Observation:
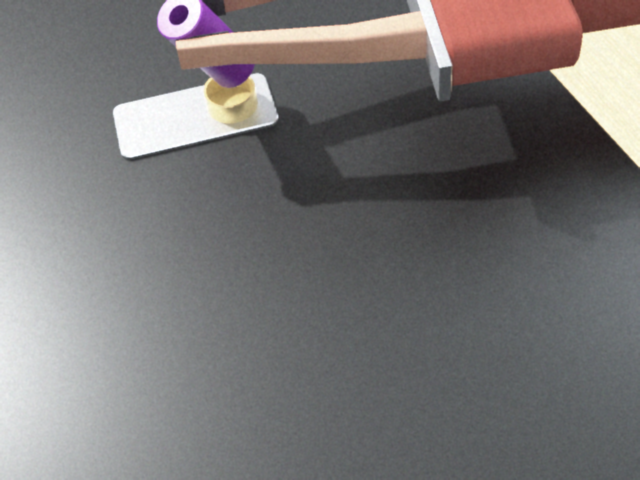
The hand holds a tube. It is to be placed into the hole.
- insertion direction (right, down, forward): [0.06, 0.60, 0.80]

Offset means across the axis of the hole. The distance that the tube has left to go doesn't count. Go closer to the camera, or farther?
Closer.

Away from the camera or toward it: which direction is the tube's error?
Away from the camera.
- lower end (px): x=233, y=66
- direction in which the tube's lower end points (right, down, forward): [0.40, 0.29, 0.87]

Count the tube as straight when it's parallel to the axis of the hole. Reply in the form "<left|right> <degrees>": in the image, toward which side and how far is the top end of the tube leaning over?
left 23

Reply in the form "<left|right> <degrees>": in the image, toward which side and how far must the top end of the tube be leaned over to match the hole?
right 23
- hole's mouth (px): x=229, y=88
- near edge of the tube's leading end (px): x=239, y=85
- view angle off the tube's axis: 39 deg
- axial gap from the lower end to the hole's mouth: 14.0 mm

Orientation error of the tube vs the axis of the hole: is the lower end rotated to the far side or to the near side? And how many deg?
14 deg to the far side

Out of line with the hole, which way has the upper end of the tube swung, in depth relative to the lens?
Toward the lens
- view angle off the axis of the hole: 46 deg
